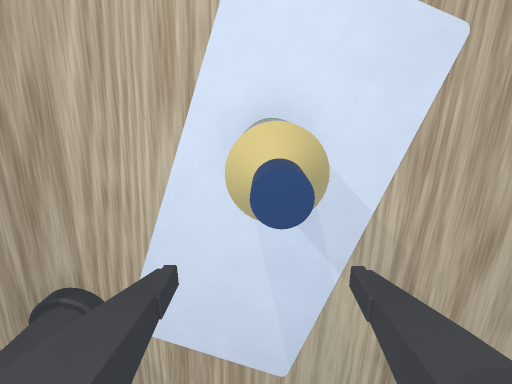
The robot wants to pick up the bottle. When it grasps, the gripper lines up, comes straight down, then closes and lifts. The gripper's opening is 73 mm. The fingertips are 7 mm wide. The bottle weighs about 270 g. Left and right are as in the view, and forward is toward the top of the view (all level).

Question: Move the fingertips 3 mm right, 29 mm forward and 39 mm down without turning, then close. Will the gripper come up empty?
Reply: No.

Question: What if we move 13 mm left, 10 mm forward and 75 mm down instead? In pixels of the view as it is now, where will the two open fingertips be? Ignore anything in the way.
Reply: (190, 198) and (297, 198)

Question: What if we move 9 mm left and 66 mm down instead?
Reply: (193, 217) and (304, 217)
